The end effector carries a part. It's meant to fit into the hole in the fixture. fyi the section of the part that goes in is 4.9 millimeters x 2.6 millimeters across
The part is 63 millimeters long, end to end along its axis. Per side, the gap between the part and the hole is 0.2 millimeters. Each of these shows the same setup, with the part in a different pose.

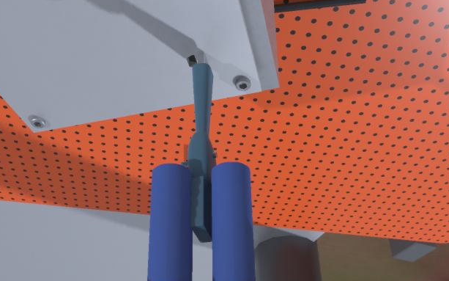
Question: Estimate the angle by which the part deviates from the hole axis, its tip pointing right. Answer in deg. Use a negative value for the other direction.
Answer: -2
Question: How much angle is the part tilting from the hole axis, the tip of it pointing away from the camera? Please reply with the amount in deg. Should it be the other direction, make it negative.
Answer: -2
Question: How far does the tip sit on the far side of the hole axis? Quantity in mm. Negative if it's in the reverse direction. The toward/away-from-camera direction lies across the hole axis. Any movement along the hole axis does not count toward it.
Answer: -1.9
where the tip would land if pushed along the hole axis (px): [202, 58]

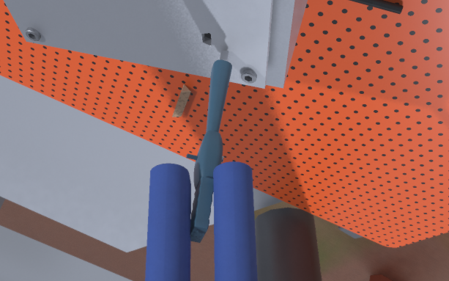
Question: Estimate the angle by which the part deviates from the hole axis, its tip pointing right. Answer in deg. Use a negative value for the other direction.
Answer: -8
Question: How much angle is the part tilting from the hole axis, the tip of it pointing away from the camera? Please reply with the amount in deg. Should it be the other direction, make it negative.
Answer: 6
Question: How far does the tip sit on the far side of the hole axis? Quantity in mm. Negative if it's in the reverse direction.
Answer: 2.5
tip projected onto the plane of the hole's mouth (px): [224, 52]

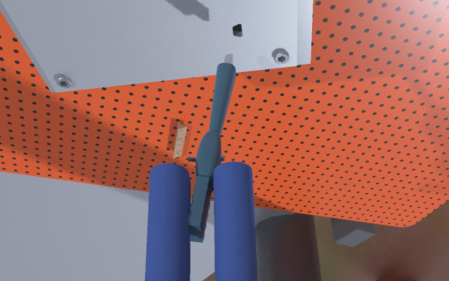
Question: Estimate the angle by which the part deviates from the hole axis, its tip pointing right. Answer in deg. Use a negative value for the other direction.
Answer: 9
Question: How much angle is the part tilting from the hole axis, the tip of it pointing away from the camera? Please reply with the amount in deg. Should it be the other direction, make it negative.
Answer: 0
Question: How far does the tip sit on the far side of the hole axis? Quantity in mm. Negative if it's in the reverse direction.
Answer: 1.6
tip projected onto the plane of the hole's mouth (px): [228, 35]

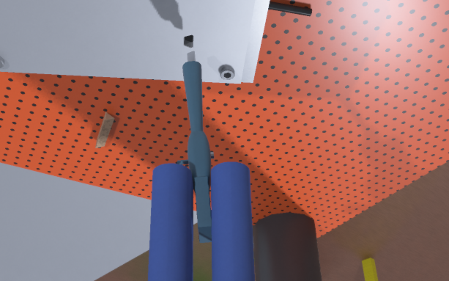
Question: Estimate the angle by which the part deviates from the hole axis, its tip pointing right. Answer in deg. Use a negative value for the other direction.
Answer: -4
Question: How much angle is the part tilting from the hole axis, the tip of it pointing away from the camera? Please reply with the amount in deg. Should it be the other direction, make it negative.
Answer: 0
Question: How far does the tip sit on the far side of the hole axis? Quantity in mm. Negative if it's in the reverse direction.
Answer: -0.8
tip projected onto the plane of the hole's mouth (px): [191, 39]

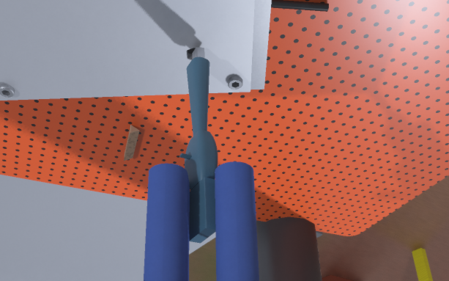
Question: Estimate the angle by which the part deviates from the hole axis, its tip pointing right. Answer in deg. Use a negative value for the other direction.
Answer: -1
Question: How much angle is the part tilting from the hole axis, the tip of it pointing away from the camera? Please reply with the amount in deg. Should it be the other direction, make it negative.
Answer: -3
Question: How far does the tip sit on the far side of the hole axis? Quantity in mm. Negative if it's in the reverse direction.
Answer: -2.5
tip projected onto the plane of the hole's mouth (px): [197, 48]

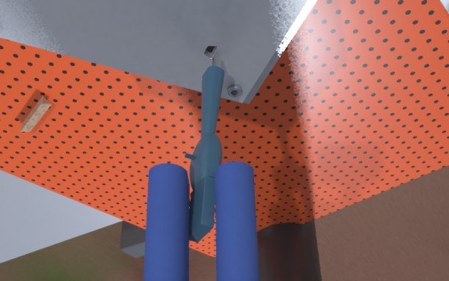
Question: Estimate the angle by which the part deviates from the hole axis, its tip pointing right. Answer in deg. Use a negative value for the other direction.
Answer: 4
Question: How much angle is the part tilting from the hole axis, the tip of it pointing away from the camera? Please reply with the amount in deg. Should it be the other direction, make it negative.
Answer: 2
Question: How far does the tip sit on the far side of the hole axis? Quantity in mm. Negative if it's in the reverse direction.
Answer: 2.7
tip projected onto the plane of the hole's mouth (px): [214, 58]
